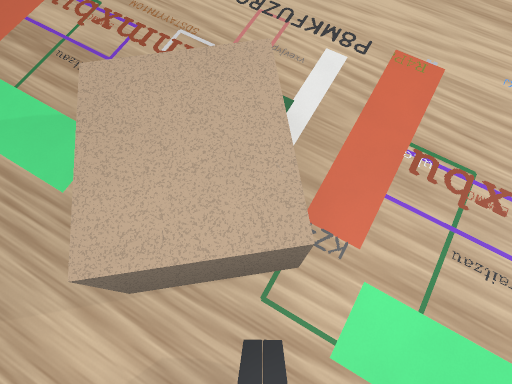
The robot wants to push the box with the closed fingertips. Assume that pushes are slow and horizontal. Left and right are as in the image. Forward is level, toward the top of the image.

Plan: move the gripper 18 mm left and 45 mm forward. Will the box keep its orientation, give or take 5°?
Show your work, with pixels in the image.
The push goes from (262, 351) to (223, 242).
In the image, it goes mostly up.
The center of mass is at (196, 172). Projected to the push's height, it's at (202, 184).
The push's line passes through the center of mass.
Pushing up, through the center of mass, slides it with almost no turn.
Answer: Yes.

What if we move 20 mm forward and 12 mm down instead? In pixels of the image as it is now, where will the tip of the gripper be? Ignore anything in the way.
(262, 303)
